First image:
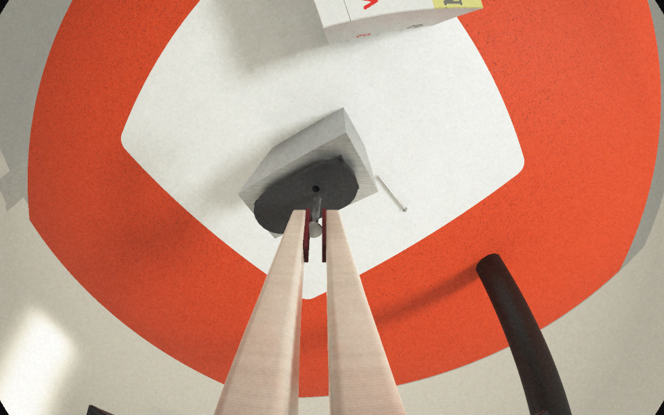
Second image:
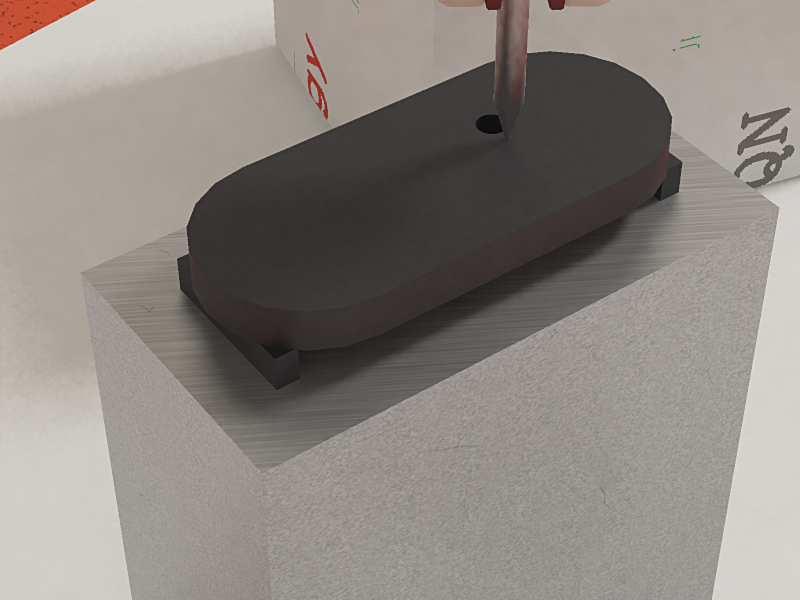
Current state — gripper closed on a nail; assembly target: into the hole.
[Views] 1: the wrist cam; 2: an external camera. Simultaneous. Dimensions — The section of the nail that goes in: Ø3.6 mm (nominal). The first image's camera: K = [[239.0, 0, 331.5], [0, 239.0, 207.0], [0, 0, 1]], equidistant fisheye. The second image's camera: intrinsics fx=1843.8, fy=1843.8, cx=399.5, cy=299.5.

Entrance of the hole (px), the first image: (315, 188)
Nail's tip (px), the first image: (318, 194)
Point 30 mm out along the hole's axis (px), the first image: (309, 223)
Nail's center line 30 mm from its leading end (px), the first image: (313, 229)
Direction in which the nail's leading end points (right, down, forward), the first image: [0.03, -0.54, 0.84]
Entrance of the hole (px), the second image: (491, 124)
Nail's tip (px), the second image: (507, 137)
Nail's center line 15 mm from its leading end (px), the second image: (512, 29)
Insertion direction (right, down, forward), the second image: [0.00, 0.74, 0.67]
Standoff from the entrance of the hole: 0.1 mm
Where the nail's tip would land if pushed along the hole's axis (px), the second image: (507, 138)
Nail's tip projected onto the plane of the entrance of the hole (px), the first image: (318, 194)
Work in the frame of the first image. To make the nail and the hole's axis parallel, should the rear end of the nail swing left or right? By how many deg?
0.0°
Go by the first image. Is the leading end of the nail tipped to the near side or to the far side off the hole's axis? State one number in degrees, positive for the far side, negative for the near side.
0.0
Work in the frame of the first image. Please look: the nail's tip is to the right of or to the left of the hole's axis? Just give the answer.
Right
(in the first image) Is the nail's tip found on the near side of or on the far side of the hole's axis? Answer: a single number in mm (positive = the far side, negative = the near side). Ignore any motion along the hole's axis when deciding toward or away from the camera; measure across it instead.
2.7
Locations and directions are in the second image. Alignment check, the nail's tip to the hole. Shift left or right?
Left
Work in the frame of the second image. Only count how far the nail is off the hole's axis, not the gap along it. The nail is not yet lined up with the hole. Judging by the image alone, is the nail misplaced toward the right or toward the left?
Toward the right
